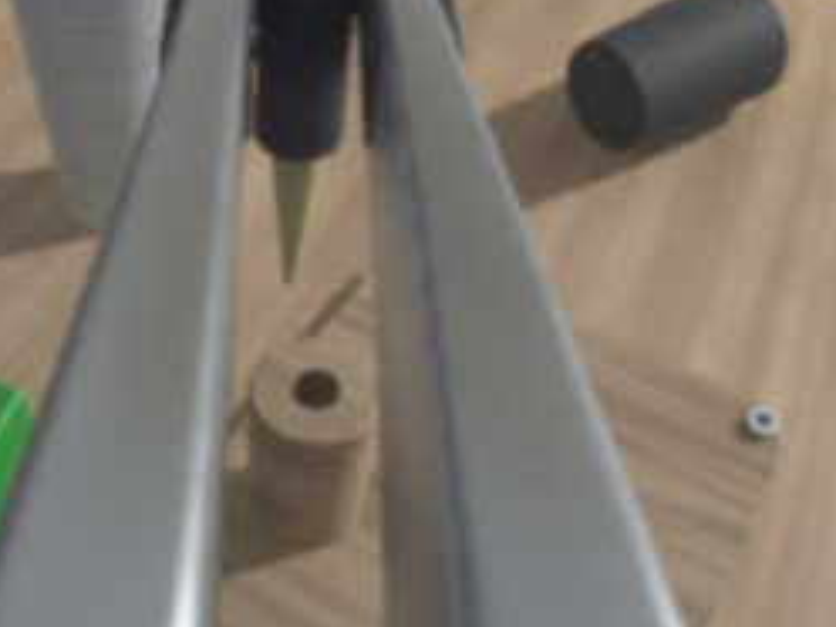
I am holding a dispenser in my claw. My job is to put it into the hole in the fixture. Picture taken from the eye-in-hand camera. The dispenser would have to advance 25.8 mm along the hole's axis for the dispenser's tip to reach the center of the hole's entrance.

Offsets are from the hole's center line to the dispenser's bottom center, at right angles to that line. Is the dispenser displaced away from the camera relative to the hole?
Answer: No
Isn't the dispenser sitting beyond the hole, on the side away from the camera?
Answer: No
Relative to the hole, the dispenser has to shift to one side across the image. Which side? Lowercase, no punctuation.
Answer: right
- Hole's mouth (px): (316, 389)
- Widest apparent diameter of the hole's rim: 51 px
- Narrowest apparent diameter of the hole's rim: 41 px
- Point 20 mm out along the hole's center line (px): (325, 299)
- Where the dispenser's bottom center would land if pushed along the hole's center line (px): (280, 399)
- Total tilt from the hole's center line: 0°
